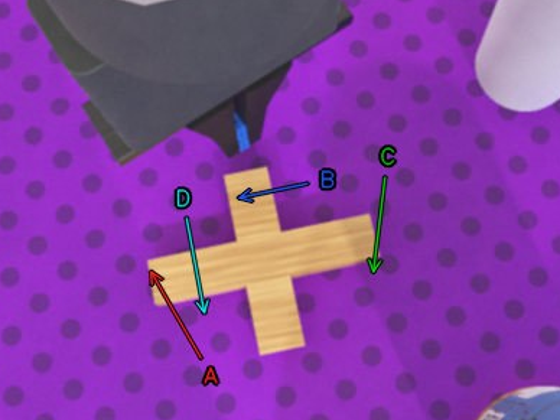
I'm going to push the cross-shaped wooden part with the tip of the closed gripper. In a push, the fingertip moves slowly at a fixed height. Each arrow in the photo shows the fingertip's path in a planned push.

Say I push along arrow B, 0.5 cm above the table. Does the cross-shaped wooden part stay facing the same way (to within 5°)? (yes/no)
no
